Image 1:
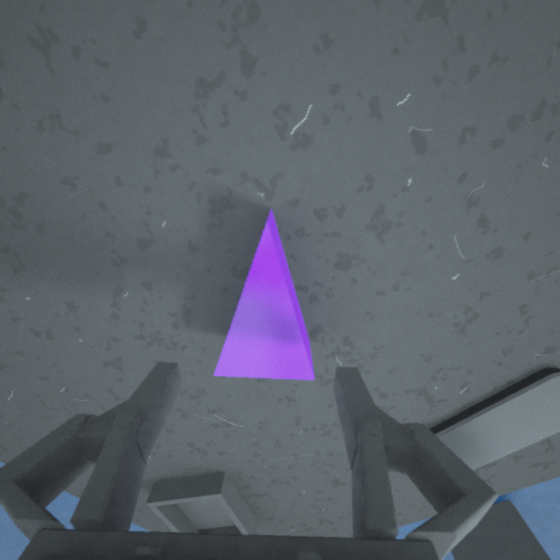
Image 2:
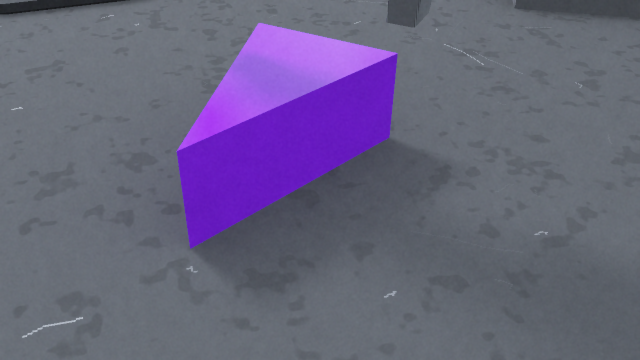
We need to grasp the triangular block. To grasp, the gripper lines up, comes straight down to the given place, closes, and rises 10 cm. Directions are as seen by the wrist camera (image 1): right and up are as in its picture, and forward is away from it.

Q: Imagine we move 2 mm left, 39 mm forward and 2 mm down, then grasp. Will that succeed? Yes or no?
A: Yes

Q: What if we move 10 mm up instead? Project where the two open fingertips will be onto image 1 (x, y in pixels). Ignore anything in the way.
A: [180, 352] and [334, 356]

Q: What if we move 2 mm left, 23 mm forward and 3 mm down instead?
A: [193, 363] and [320, 367]
